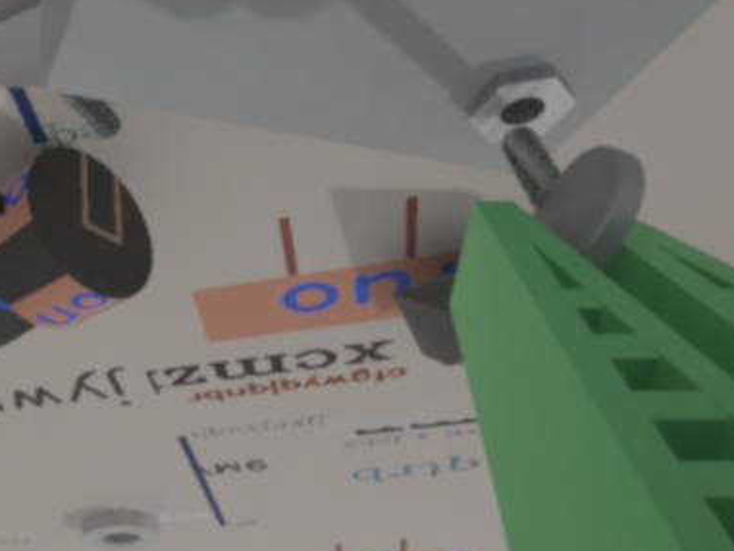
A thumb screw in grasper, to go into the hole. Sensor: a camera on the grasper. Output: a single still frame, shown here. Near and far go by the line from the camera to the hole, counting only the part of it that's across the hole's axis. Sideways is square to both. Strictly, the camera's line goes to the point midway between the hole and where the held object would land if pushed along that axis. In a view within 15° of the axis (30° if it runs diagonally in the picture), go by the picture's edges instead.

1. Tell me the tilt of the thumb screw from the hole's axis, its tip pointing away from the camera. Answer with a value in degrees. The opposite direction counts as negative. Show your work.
If it were straight, the thumb screw would be seen about 55° from end-on
It's seen about 28° from end-on
Its tail end leans 55 - 28 = 27° toward the camera, so its tip points away from the camera
Answer: +27
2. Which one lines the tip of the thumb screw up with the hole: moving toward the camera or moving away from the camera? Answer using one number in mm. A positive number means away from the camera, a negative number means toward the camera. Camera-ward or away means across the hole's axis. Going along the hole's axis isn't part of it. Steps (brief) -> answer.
Tip at [519, 141], hole at [522, 111]
Gap along the axis ≈ 2.5 mm
Pushed straight in, it lands at [513, 125]
Its miss has a component of 10.1 px away from the camera
Scale that way ≈ 5.3 px/mm
Offset = 10.1 / 5.3 = 1.9 mm
Answer: -1.9
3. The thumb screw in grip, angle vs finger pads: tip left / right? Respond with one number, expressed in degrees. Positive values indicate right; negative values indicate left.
+10
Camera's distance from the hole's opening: 12.0 cm
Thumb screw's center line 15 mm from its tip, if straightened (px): [558, 253]
